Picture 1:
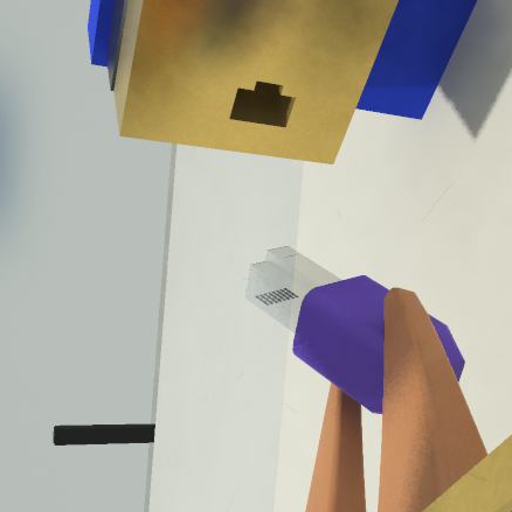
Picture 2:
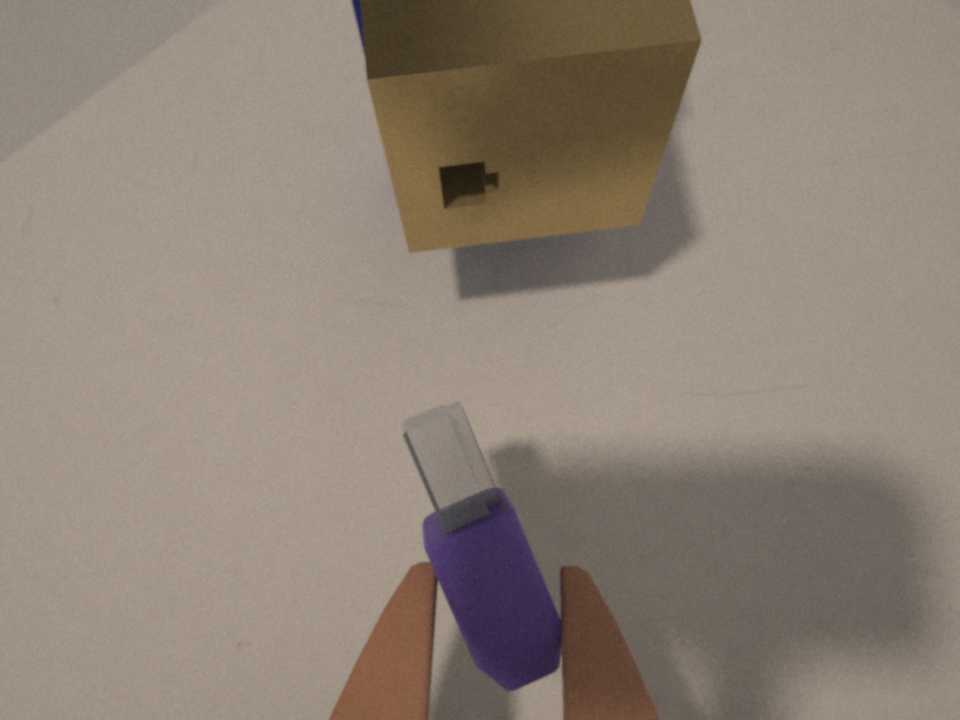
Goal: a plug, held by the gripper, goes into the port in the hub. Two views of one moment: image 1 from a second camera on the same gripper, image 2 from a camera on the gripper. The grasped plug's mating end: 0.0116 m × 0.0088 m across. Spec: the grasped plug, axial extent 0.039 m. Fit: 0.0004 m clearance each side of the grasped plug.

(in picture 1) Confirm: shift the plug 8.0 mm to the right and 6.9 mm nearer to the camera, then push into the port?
No. Tilt the plug's tail end 30° to the left, pivoting on its leading end. Then make that move, and guide it straight in.
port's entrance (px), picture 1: (262, 108)
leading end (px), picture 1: (271, 274)
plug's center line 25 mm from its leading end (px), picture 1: (371, 342)
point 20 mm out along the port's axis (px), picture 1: (283, 167)
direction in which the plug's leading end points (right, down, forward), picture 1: [-0.70, -0.47, 0.54]
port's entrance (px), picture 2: (463, 186)
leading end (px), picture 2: (423, 417)
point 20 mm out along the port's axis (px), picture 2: (478, 296)
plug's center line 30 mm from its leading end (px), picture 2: (503, 607)
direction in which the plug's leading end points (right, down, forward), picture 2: [-0.38, -0.92, -0.10]
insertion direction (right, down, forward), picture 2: [-0.12, -0.93, 0.35]
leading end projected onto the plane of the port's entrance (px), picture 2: (400, 181)
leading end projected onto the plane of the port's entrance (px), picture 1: (234, 146)
